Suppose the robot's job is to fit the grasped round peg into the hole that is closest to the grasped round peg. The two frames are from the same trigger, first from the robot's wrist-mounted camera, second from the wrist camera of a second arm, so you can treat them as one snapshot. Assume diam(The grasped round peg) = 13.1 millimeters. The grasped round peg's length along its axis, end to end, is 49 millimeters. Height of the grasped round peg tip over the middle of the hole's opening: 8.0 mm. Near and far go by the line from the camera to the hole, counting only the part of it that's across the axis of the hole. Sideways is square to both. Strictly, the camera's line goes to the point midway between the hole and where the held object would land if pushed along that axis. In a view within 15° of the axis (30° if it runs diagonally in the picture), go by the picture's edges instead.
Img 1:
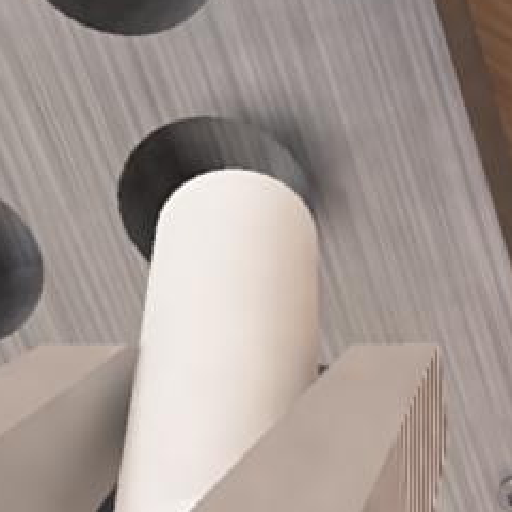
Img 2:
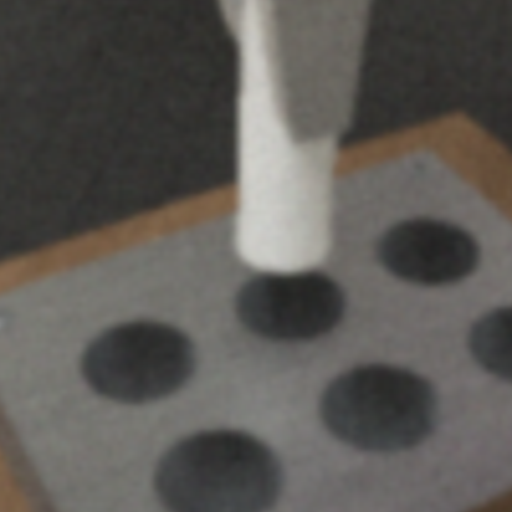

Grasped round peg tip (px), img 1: (237, 239)
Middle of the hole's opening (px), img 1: (216, 206)
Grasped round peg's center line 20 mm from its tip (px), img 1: (229, 355)
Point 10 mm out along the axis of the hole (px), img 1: (194, 248)
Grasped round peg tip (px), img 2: (283, 247)
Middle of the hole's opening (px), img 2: (290, 302)
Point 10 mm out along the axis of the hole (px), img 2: (290, 249)
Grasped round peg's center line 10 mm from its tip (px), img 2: (286, 186)
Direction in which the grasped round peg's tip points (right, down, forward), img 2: [-0.09, 0.84, 0.54]
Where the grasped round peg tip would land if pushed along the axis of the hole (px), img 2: (284, 289)
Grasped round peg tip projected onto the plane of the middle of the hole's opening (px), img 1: (253, 205)
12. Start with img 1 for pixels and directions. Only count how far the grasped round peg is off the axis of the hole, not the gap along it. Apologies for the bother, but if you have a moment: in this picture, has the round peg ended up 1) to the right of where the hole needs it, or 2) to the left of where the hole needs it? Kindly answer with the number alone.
1
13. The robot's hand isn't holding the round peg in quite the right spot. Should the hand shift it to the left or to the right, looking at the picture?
It should shift it to the left.
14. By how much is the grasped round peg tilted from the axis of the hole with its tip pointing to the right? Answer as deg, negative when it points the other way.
-8.7
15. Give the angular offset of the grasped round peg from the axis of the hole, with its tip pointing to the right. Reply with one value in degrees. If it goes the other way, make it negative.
-8.7
